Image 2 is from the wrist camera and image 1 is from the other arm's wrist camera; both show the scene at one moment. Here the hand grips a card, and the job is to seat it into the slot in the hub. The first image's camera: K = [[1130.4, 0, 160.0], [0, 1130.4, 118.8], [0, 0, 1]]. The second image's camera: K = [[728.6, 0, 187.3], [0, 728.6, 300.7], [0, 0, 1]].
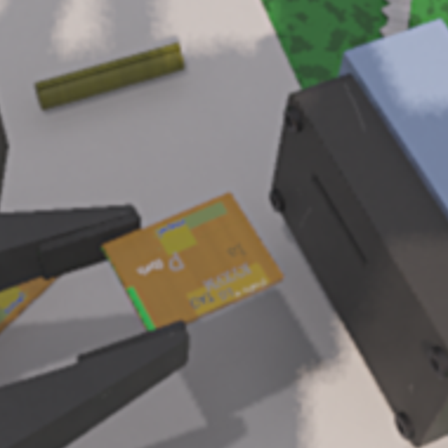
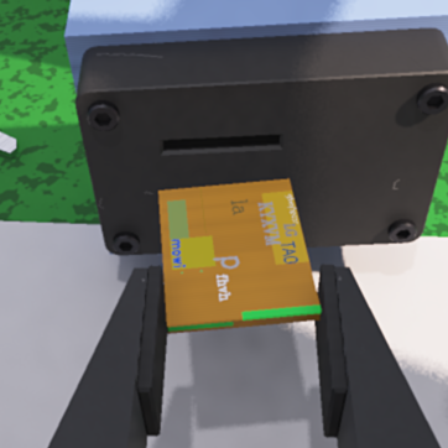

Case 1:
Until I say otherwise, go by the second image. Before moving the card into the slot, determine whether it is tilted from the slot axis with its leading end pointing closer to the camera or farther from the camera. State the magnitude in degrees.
1.0 degrees farther
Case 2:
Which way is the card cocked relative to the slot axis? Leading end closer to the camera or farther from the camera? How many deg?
1.0 degrees farther
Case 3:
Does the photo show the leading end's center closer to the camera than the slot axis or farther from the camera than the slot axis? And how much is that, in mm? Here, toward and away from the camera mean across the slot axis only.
7.2 mm closer
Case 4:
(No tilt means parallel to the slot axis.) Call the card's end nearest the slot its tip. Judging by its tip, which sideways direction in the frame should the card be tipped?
Right
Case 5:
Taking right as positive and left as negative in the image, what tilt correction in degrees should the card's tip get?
3.8°
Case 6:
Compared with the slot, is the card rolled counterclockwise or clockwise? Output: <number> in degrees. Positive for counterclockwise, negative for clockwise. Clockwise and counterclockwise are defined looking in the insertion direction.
0.0
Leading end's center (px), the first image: (256, 235)
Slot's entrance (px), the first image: (338, 218)
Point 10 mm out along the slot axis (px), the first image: (299, 233)
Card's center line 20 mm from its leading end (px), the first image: (176, 270)
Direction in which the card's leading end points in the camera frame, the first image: [0.89, -0.35, 0.29]
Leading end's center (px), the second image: (223, 188)
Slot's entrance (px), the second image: (221, 144)
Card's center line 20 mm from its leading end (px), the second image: (235, 267)
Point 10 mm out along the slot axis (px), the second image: (222, 176)
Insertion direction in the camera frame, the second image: [0.00, -0.77, 0.63]
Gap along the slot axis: 21.7 mm
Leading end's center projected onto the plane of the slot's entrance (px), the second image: (220, 116)
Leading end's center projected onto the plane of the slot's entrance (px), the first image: (342, 202)
